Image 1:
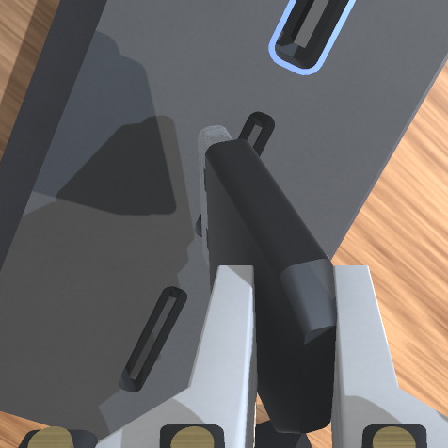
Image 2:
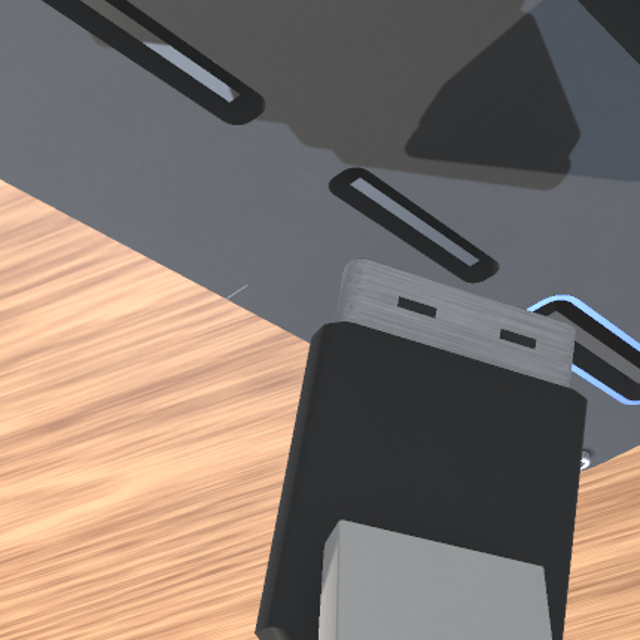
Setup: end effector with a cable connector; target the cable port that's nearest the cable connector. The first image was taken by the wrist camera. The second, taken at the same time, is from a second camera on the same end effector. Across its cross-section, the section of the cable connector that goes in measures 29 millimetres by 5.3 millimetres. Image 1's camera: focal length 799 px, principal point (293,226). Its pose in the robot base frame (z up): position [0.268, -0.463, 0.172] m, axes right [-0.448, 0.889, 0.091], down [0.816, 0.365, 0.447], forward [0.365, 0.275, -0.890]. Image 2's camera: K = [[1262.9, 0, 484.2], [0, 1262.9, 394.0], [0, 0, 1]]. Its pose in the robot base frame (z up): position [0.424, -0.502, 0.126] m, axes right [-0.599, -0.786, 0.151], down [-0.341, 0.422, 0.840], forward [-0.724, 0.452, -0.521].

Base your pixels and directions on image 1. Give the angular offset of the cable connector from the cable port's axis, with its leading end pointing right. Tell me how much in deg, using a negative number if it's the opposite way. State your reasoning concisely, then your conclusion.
Leading end at (214,195)
30 mm back along its center line: (271,298)
If it were straight, that would be at (214,279)
The difference has a component of 56.8 px right
At about 6.65 px/mm, that's 56.8 / 6.65 = 8.5 mm
Its tail end leans asin(8.5 / 30) = 16° that way, so its leading end points left
Answer: -16
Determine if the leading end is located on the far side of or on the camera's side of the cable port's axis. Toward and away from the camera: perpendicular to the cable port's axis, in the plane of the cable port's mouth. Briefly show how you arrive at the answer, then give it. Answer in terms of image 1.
Image 1: leading end at (214,195), cable port at (233,178)
Image 2: leading end at (463,299), cable port at (419,229)
Let g be the gap along the axis, d the offset away from image 1's camera, and s the offset to the right in image 1
s ≈ -3.8 mm
In image 1 it looks 3.0 mm out along the axis: 0.39 g + 0.92 d + 0.03 s = 3.0
In image 2 it looks 8.8 mm out along the axis: 0.77 g - 0.31 d + 0.55 s = 8.8
Solving: g = 13.2 mm, d = -2.2 mm
Answer: Camera's side
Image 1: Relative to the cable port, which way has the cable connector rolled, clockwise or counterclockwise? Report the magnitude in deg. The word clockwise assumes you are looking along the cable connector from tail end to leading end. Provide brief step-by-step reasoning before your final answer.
Across its leading end, its midline runs from (200,198) to (228,193)
Matched to the cable port, that would run from (201,192) to (226,198)
So it's rolled about 27° counterclockwise
Answer: Counterclockwise, 27°
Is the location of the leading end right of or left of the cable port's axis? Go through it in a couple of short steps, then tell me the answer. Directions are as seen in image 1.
Leading end at (214,195), cable port at (233,178)
Gap along the axis ≈ 13.1 mm
Pushed straight in, it lands at (214,168)
Its miss has a component of 19.2 px left
Scale that way ≈ 5.1 px/mm
Offset = 19.2 / 5.1 = 3.8 mm
Answer: Left
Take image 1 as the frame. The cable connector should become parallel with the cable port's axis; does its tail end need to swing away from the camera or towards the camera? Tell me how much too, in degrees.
Towards, 10°
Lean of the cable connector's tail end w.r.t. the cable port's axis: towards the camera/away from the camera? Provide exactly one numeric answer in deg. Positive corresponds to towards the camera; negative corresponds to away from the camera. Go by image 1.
-10
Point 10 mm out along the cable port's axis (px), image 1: (234,199)
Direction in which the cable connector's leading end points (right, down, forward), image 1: [-0.37, -0.56, 0.74]
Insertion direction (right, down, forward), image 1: [-0.09, -0.45, 0.89]
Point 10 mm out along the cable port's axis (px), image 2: (429,294)
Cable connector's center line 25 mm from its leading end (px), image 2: (433,503)
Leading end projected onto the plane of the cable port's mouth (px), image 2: (448,213)
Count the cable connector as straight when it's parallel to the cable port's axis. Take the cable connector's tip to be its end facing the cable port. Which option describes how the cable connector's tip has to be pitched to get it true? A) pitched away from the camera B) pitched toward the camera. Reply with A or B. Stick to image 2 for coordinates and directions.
A
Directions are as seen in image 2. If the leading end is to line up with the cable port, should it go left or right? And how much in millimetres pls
Left, 3.9 mm
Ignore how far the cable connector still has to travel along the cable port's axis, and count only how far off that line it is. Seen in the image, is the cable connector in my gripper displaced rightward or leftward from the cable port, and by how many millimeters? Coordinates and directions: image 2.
Rightward, 3.9 mm
